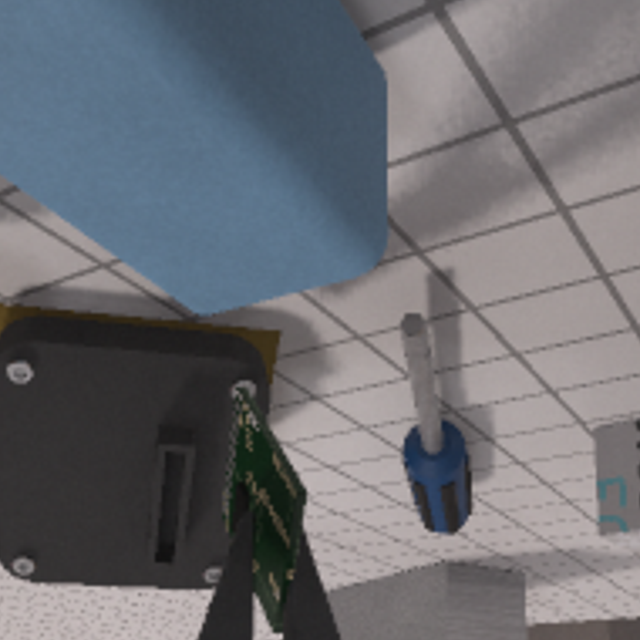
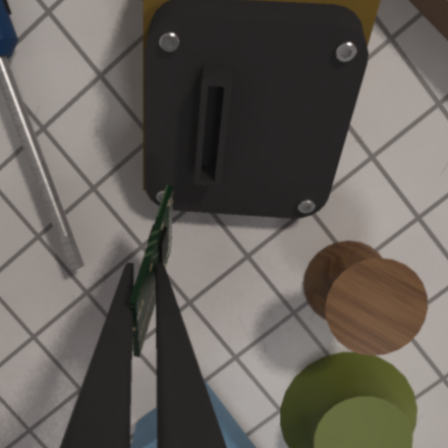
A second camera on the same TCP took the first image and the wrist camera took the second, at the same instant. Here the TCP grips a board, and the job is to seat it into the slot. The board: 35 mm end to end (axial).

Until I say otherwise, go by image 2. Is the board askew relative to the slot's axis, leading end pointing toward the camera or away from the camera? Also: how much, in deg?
Toward, 7.4°
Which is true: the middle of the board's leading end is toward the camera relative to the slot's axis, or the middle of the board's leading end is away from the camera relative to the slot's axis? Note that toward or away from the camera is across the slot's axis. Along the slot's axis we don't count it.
Away
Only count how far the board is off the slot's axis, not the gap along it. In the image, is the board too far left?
Yes
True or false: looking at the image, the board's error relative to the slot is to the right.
False
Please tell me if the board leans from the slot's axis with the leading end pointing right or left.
Right
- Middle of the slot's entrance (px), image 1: (169, 510)
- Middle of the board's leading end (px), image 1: (233, 453)
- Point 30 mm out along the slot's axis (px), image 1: (173, 622)
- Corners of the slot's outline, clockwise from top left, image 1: (165, 451), (186, 453), (173, 563), (154, 562)
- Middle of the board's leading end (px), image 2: (169, 218)
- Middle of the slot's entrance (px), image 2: (211, 136)
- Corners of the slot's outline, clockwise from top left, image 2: (208, 85), (224, 86), (214, 181), (200, 180)
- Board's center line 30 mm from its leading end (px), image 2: (139, 315)
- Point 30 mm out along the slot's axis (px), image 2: (207, 222)
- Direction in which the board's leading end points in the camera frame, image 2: [0.24, -0.82, 0.52]
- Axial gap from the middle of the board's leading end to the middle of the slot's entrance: 8.1 mm
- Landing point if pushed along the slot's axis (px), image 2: (171, 197)
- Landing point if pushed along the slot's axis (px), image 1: (229, 426)
